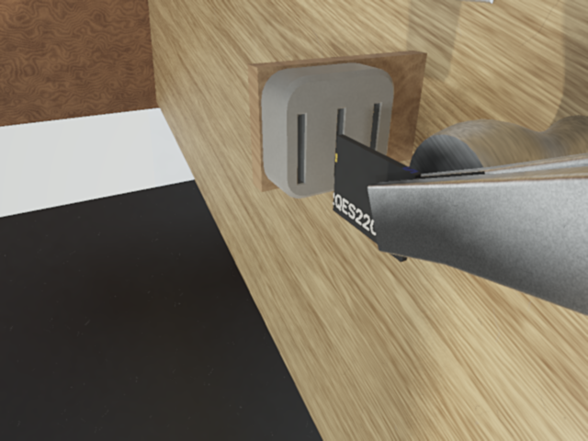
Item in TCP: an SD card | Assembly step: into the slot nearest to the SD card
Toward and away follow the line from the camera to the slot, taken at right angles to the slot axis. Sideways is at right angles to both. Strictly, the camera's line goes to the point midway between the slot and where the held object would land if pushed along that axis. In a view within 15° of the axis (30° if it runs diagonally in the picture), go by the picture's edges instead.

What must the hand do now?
It's lined up and straight, so guide it straight in.

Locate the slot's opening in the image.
(301, 150)

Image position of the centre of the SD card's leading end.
(337, 173)

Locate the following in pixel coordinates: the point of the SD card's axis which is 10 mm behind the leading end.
(357, 186)

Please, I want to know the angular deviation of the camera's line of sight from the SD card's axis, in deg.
41°

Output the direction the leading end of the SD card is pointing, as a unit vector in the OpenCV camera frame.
[-0.47, -0.43, 0.77]

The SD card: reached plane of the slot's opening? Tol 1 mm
No

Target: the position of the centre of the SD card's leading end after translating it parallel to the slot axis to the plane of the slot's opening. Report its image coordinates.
(301, 150)
